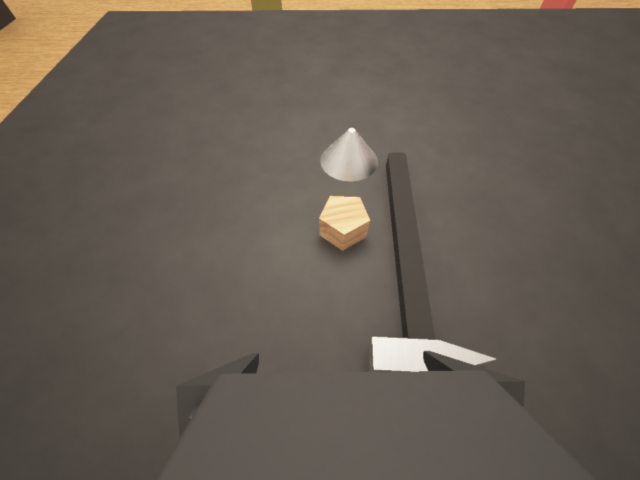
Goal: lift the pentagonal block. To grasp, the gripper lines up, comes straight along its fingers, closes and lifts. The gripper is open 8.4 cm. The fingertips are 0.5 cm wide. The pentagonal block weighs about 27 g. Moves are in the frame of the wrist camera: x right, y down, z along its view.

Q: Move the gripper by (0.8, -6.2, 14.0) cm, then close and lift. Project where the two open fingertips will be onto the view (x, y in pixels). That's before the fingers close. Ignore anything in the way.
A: (296, 237) and (382, 236)

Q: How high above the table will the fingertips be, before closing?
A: 1.4 cm

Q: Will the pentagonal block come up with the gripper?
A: No.
